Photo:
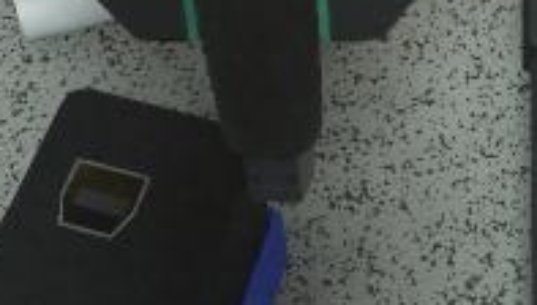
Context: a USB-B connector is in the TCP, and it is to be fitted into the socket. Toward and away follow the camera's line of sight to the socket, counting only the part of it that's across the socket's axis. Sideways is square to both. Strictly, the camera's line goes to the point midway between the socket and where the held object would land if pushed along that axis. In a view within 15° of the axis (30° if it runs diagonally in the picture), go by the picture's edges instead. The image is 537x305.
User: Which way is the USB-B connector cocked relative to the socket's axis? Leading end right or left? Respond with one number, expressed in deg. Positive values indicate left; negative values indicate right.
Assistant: 1

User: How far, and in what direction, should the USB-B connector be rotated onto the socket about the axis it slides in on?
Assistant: 14 degrees clockwise

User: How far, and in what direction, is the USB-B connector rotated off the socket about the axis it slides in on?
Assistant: 14 degrees counterclockwise

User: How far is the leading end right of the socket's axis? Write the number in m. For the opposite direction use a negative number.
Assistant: 0.020

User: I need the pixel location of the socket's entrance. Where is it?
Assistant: (100, 199)

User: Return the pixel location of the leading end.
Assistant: (278, 173)

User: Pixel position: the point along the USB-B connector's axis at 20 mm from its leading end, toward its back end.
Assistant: (267, 81)

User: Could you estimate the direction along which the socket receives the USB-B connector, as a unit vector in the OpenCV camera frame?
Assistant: [-0.05, 0.53, 0.85]

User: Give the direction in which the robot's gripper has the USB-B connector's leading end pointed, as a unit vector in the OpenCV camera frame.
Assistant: [-0.06, 0.54, 0.84]

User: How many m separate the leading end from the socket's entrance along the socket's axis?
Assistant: 0.007 m

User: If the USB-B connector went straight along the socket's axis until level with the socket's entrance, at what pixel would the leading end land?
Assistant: (282, 201)

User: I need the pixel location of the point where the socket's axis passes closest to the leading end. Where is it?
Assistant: (86, 171)
